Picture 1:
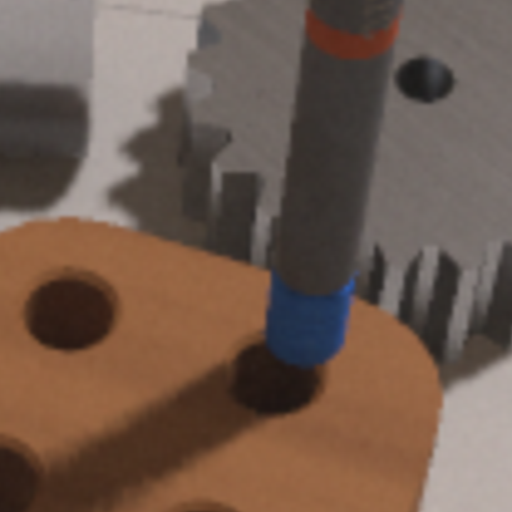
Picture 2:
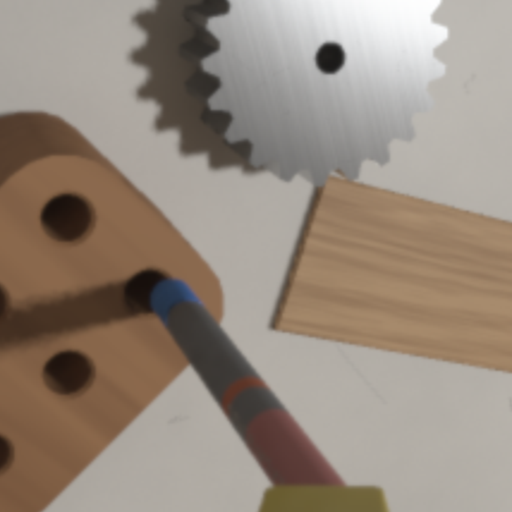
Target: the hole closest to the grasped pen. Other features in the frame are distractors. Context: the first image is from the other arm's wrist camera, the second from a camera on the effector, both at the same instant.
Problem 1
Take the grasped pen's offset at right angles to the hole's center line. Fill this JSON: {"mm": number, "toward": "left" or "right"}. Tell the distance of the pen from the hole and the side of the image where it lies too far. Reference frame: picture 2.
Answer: {"mm": 3, "toward": "right"}
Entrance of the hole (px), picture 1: (273, 372)
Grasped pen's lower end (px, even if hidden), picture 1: (303, 339)
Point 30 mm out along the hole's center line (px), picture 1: (302, 168)
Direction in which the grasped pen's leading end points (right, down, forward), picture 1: [0.00, 0.52, 0.85]
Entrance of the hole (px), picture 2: (148, 293)
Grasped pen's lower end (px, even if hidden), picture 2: (169, 296)
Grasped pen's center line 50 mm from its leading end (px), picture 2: (262, 421)
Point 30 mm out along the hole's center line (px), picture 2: (195, 360)
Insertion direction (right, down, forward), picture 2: [-0.39, -0.35, 0.86]
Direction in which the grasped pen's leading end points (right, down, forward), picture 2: [-0.39, -0.35, 0.86]
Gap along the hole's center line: 3 mm
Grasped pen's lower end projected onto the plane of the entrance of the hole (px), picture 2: (165, 290)
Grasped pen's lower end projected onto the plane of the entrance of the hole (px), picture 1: (300, 359)
